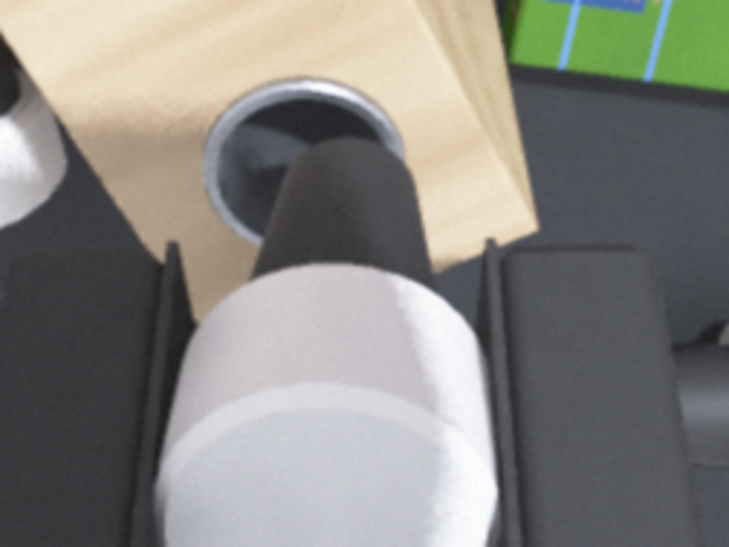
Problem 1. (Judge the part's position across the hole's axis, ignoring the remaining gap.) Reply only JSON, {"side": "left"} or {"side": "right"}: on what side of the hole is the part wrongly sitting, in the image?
{"side": "right"}

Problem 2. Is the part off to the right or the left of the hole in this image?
The right

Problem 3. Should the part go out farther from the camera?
Yes

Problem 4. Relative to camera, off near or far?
Near

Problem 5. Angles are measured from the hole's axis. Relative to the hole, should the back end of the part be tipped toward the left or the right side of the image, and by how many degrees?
Toward the right side, 2 degrees

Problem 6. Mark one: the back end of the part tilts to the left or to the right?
left
